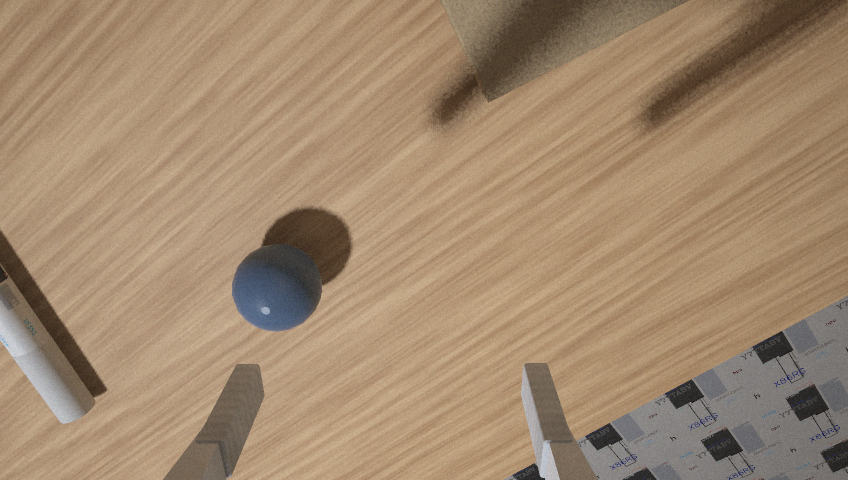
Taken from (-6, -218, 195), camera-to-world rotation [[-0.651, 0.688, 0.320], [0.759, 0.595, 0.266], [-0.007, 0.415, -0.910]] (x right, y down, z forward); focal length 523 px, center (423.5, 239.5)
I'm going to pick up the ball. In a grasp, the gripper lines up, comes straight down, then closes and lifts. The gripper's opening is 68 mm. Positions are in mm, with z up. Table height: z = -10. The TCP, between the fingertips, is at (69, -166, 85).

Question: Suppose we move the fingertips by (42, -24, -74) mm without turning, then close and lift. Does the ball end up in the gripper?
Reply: Yes

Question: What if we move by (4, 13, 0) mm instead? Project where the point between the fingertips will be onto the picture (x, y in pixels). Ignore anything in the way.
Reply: (419, 412)

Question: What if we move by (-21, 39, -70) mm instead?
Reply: (513, 282)

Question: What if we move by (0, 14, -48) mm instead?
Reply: (431, 310)

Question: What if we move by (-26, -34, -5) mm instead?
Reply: (349, 224)

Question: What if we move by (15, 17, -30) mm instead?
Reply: (409, 374)

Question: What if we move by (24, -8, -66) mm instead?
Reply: (348, 294)
